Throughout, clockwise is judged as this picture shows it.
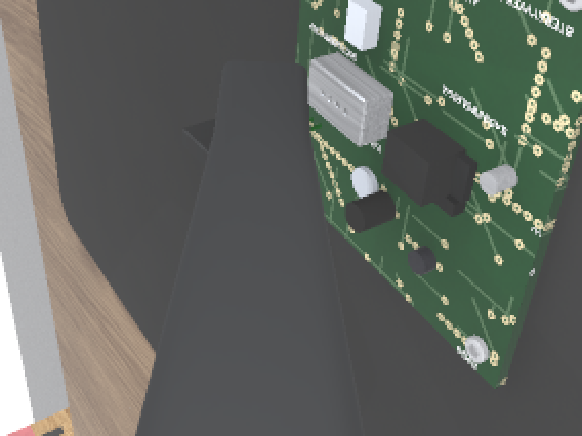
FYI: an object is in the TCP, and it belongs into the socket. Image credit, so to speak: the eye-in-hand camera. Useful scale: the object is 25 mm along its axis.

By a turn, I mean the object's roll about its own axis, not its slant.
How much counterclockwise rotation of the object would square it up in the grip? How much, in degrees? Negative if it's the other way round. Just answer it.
0
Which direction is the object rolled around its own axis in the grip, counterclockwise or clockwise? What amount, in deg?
0°
